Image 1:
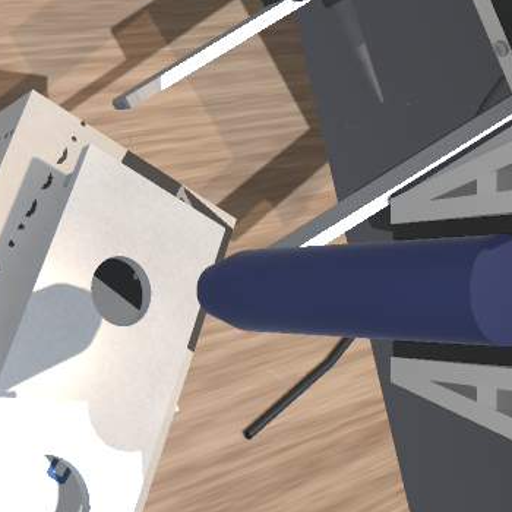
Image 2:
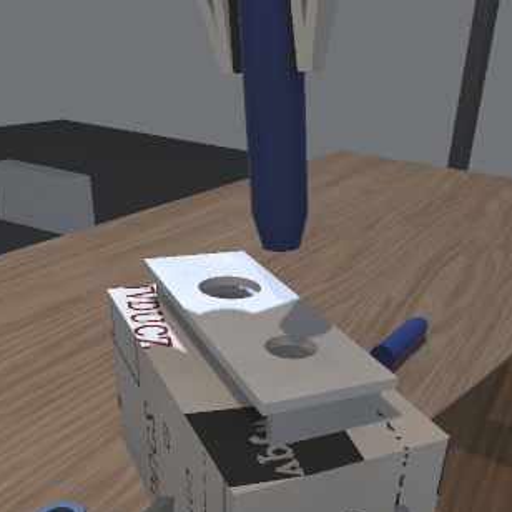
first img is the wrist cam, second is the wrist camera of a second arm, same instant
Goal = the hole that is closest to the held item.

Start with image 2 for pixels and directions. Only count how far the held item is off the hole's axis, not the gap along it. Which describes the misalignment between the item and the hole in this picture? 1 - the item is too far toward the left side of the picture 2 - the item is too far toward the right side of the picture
1
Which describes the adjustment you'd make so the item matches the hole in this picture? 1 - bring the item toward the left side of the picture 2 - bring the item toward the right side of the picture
2
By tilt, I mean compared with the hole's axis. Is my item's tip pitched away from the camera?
No.
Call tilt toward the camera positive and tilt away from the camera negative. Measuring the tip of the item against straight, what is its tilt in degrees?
+4°
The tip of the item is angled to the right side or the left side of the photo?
It is angled to the right side.
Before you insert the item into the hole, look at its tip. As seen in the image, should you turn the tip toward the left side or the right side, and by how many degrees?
The left side, 5 degrees
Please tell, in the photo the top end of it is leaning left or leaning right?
left
